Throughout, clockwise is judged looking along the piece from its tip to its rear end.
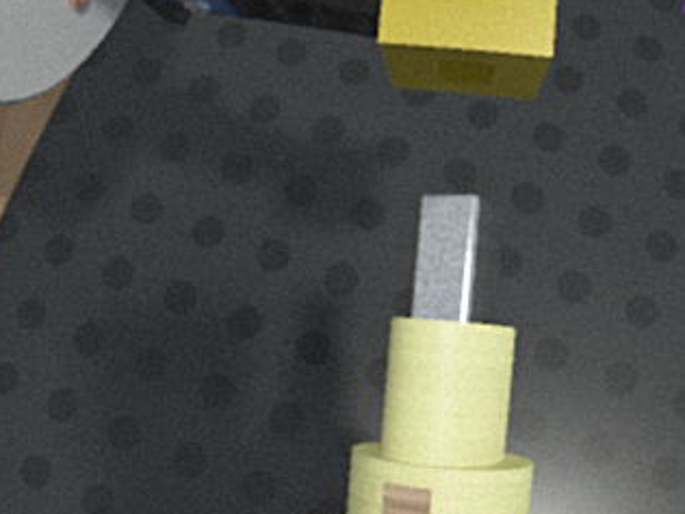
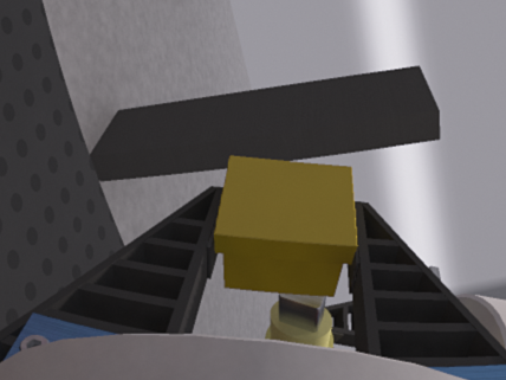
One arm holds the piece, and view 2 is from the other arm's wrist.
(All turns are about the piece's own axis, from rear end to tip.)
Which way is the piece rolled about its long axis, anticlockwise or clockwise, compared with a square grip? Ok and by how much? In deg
18° clockwise

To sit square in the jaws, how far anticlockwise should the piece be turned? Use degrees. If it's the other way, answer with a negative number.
18
